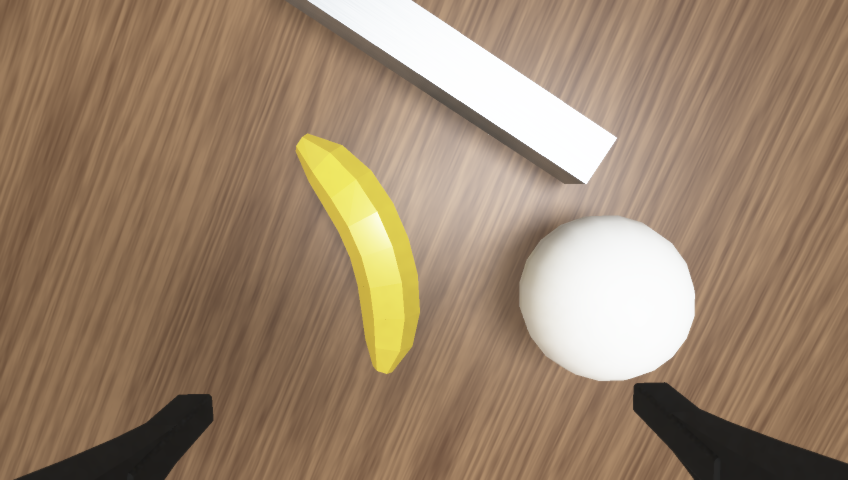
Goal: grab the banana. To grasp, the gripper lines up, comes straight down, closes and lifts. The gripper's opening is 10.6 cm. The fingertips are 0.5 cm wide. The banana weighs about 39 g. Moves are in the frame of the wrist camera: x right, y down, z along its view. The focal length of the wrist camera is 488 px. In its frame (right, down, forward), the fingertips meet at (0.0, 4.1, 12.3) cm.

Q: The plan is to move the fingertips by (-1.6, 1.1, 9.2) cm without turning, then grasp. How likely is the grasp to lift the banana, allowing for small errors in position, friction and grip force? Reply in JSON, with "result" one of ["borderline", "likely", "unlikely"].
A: {"result": "borderline"}

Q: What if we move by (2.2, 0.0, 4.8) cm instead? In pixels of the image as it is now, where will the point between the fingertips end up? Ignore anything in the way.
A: (485, 356)
